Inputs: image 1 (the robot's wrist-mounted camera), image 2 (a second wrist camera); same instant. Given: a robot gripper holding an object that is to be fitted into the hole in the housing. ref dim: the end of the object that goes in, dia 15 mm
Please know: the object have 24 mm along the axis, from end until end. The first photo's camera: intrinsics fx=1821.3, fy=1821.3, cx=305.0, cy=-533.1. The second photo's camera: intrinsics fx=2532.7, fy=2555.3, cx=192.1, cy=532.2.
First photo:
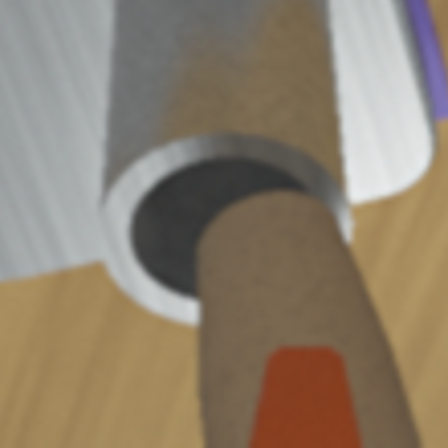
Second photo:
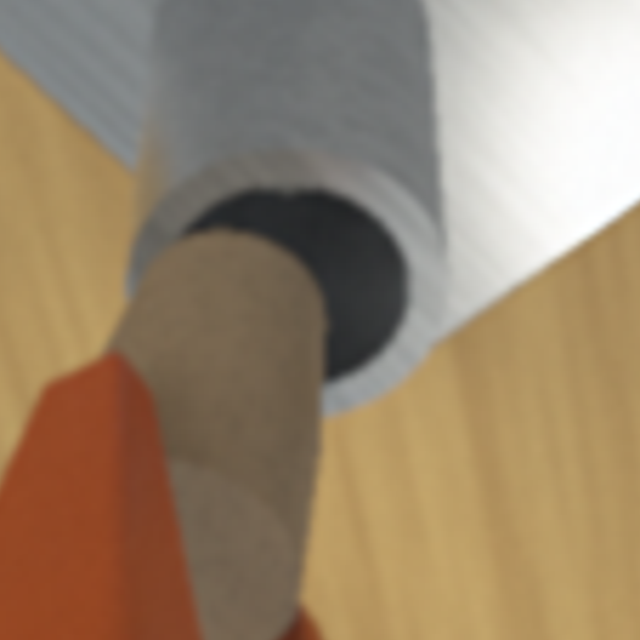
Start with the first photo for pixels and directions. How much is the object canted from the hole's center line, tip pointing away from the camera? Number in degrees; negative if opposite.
-2
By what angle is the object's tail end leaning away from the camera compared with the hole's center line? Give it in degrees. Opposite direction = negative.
2
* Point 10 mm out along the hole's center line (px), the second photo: (286, 384)
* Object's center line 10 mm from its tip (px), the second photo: (205, 409)
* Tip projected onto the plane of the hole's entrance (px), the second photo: (231, 302)
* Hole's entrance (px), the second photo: (287, 290)
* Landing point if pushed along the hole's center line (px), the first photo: (269, 238)
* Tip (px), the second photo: (230, 311)
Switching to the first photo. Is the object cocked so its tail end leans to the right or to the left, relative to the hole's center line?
Right
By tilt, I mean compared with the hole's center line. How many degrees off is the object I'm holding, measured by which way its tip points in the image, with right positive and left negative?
-7°
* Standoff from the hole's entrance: 1.0 mm
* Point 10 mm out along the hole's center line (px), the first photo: (227, 332)
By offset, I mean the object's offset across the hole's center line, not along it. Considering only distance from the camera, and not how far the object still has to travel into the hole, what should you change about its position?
Move it closer to the camera
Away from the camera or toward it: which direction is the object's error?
Away from the camera.
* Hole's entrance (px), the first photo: (225, 231)
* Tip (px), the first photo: (270, 247)
